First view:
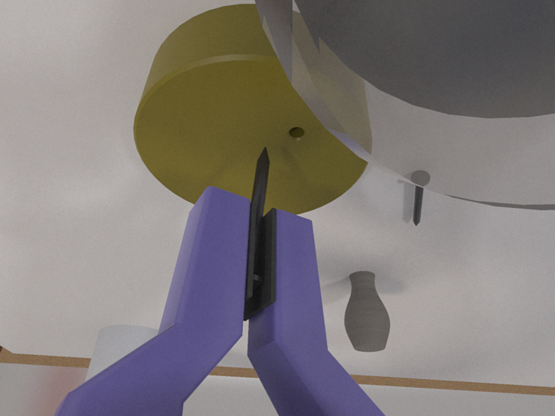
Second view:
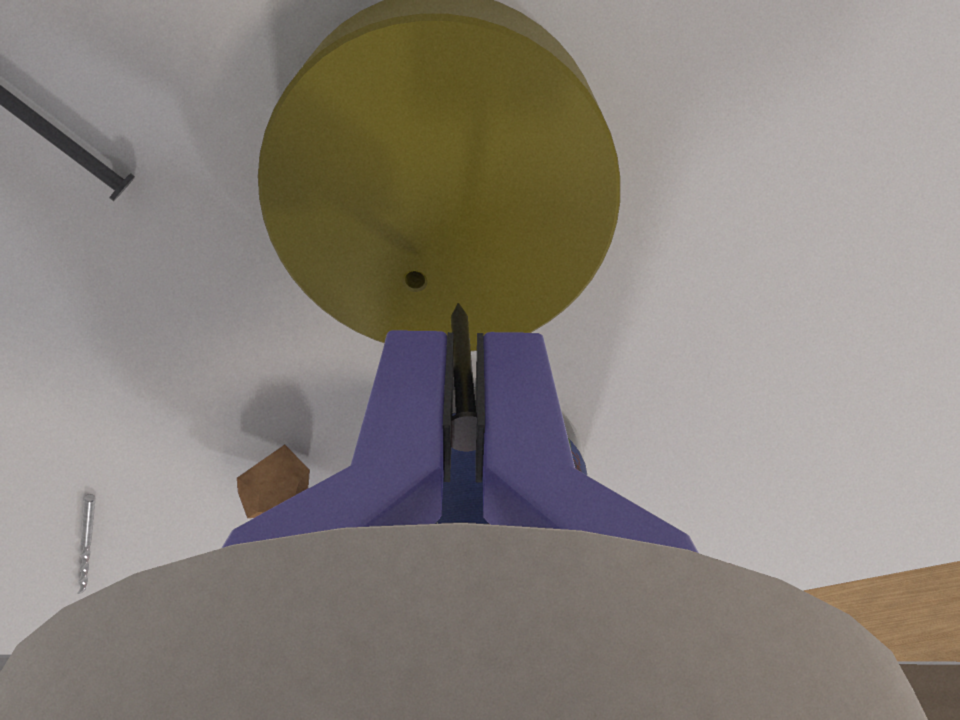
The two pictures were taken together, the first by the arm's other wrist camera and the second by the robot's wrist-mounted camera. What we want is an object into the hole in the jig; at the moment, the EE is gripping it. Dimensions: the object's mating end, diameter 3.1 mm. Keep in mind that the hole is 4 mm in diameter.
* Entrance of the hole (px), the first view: [296, 133]
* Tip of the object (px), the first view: [265, 147]
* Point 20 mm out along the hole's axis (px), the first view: [296, 195]
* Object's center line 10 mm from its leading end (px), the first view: [261, 179]
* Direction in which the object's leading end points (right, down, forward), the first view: [0.08, -0.82, 0.57]
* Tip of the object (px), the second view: [458, 303]
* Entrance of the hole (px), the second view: [414, 281]
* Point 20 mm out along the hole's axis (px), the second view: [406, 340]
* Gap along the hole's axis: 8.7 mm
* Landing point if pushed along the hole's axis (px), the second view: [459, 280]
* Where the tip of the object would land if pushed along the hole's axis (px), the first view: [266, 122]

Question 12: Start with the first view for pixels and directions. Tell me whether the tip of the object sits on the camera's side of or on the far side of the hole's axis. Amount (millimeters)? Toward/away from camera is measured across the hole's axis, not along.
4.0 mm to the camera's side

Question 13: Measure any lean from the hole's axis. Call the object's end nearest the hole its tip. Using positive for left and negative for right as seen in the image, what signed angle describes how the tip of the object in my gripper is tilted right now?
-3°

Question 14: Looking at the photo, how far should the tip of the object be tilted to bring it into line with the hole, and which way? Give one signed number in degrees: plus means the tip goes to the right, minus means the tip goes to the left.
-3°

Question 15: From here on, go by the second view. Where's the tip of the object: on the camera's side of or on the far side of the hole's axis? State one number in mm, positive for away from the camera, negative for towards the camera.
-1.2

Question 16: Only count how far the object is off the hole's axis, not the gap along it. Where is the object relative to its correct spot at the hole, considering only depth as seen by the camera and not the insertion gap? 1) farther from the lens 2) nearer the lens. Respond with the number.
2
